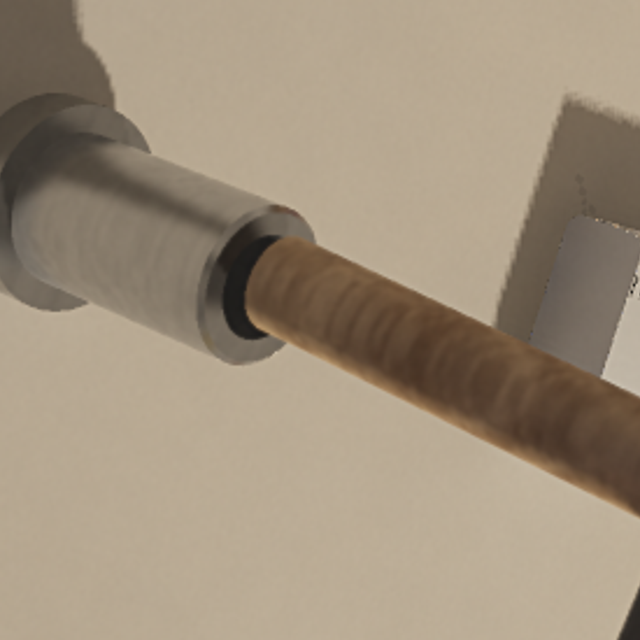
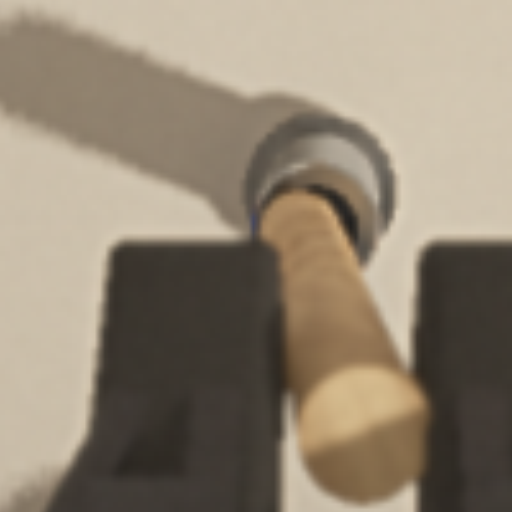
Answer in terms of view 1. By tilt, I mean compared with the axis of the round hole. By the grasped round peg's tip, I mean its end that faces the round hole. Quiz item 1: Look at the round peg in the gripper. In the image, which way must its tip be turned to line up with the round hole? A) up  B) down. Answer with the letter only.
B
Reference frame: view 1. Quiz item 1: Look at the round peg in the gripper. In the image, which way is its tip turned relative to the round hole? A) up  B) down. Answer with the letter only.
A
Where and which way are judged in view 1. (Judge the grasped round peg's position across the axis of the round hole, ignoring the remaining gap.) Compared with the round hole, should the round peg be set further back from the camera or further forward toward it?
Further back
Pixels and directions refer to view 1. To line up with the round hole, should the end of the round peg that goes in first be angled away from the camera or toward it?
away
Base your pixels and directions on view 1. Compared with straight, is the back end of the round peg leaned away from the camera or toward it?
Away from the camera
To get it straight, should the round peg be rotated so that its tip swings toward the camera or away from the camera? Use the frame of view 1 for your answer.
Away from the camera
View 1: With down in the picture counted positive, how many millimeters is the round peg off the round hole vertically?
-0.7 mm
